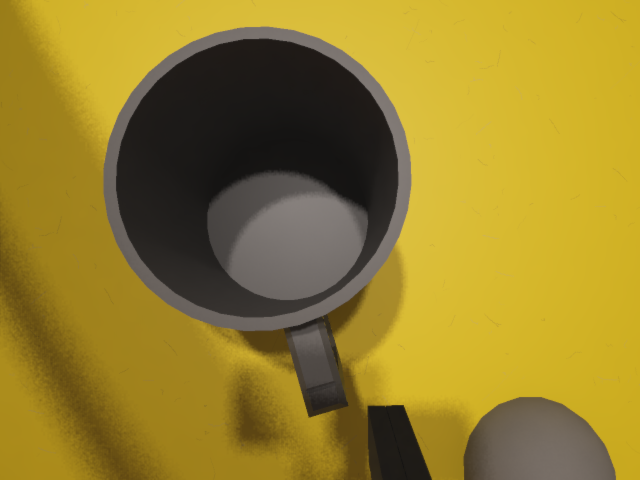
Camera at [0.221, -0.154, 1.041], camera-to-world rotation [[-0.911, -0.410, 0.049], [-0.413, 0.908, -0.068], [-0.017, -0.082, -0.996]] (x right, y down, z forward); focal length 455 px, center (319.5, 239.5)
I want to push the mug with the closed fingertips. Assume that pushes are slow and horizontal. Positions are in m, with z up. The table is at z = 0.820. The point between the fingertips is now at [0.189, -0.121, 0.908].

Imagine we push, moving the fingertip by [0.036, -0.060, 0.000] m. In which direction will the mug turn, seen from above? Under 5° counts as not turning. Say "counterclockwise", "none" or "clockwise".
counterclockwise

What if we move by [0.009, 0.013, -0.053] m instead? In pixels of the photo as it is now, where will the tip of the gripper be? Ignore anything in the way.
[333, 406]

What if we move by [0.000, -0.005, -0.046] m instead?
[375, 377]
